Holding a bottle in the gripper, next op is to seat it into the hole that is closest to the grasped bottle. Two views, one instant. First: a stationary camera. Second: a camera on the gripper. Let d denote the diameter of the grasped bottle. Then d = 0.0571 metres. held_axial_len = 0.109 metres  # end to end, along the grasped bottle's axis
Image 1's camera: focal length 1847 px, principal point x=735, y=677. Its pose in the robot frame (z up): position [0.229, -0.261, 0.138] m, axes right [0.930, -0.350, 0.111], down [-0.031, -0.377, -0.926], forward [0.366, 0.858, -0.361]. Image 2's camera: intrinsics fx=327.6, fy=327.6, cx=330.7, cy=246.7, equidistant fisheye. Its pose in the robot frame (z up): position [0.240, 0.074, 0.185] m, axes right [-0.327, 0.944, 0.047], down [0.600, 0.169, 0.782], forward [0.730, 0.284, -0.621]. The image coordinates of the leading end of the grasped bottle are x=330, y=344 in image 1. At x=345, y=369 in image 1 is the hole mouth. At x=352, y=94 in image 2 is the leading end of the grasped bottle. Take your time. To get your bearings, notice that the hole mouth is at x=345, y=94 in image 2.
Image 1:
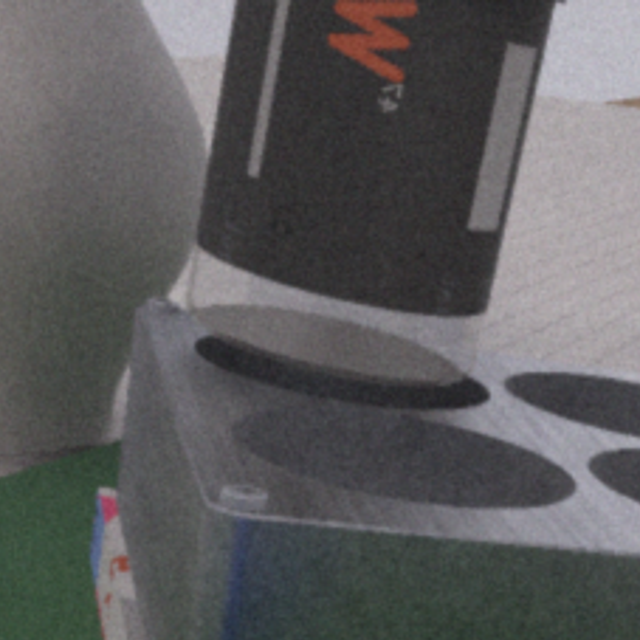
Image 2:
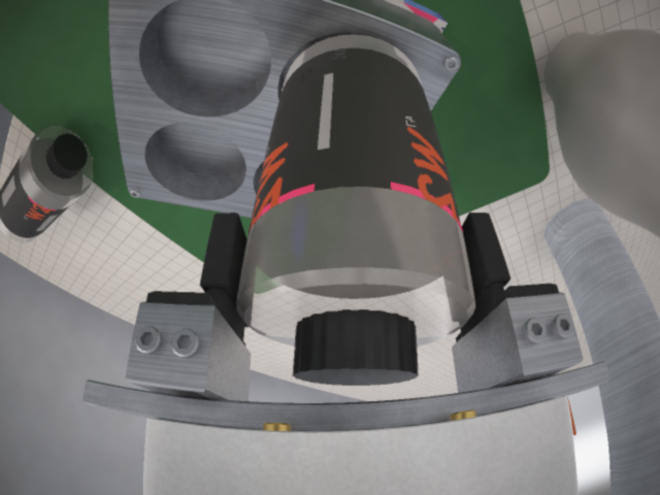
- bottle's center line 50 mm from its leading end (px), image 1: x=380, y=89
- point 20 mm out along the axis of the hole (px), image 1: x=359, y=269
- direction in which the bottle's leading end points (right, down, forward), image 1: [-0.26, 0.91, 0.33]
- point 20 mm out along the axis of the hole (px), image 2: x=348, y=120
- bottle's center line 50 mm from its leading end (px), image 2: x=354, y=181
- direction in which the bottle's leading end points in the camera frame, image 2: [0.03, -0.86, 0.51]
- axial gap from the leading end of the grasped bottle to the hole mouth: 4.2 mm
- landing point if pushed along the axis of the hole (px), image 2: x=352, y=89
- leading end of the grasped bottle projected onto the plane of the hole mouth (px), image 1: x=327, y=365
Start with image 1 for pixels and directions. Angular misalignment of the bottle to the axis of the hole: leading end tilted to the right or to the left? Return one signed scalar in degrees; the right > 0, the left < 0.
-3
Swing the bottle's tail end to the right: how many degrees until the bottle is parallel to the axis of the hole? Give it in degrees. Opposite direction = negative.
-3
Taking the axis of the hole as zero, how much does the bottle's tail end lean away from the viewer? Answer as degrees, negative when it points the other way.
-1
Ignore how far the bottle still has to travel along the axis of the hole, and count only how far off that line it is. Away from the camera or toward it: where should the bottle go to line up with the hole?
Toward it
